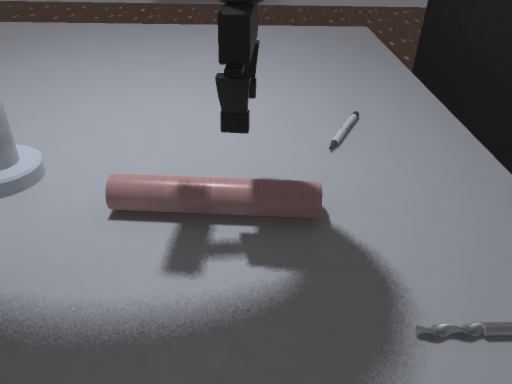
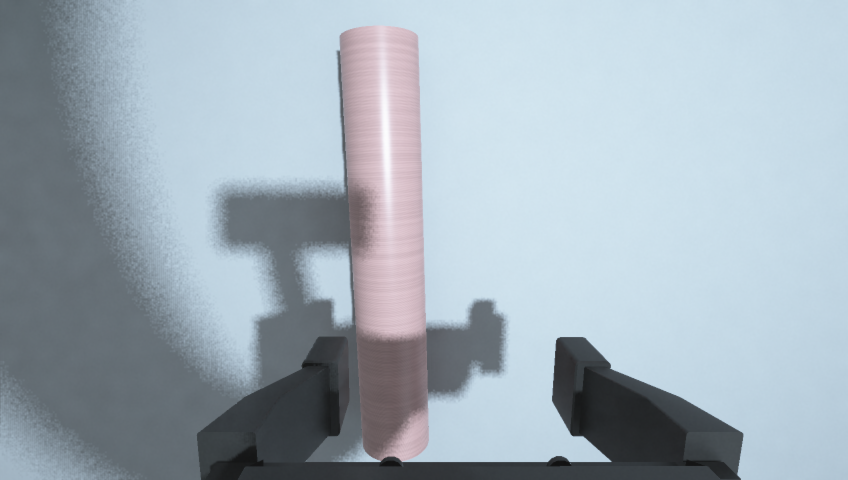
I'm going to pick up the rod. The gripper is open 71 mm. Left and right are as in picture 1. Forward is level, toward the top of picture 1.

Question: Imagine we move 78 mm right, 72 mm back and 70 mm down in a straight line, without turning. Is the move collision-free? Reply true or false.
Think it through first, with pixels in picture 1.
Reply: Path of the gripper's tip: (239, 112) to (321, 214)
Height above the table: 101 mm to 32 mm
After 115 mm, a finger hits the rod at (321, 184).
Answer: false
